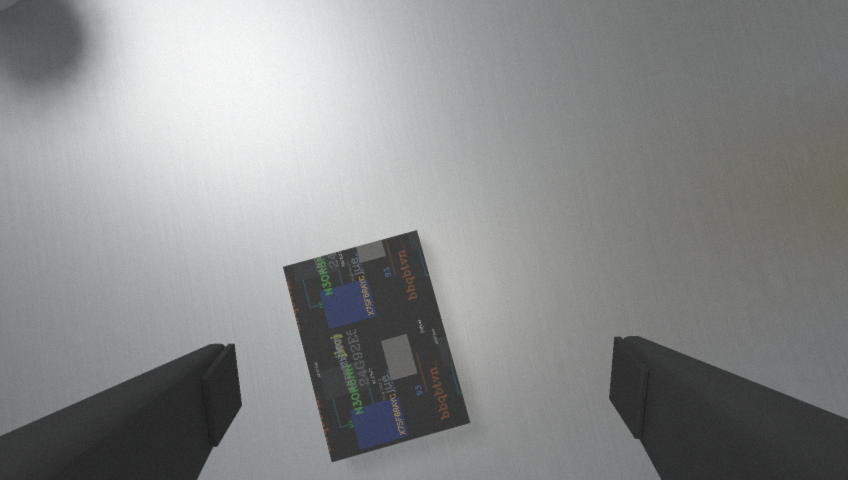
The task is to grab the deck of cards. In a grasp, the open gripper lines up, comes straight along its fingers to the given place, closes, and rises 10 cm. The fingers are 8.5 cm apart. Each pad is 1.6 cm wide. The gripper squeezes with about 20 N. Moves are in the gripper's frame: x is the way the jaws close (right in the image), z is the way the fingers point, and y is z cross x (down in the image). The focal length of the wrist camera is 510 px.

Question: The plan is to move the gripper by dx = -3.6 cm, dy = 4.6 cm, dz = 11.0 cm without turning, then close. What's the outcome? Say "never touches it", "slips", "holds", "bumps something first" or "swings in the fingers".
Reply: bumps something first

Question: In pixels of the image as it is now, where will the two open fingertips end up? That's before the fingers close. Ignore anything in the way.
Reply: (254, 344) and (439, 341)

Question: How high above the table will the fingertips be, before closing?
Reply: 0.9 cm
